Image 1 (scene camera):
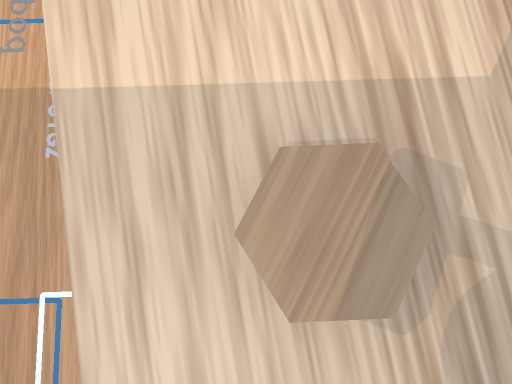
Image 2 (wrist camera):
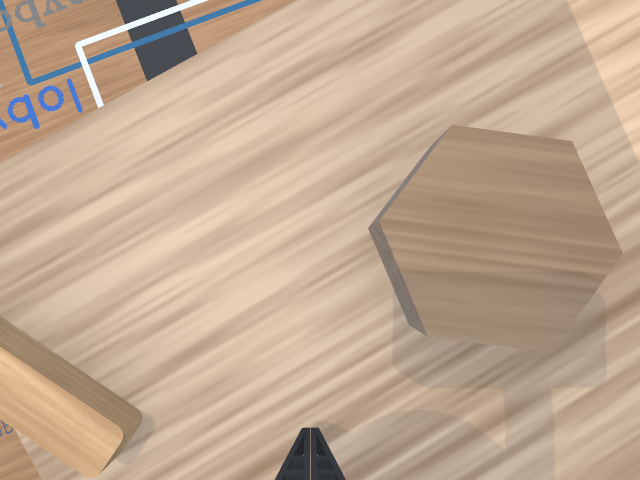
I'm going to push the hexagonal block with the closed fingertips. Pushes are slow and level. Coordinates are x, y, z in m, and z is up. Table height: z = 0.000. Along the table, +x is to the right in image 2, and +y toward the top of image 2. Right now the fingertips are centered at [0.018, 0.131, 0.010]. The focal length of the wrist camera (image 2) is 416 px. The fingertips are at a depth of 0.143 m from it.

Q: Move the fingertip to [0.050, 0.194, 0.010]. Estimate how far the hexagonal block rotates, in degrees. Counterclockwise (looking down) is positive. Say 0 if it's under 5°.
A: -14

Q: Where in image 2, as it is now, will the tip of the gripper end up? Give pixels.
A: [401, 251]

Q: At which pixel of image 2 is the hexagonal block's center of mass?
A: [484, 239]

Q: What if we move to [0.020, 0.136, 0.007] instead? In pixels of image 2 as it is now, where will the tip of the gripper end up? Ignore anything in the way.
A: [317, 419]
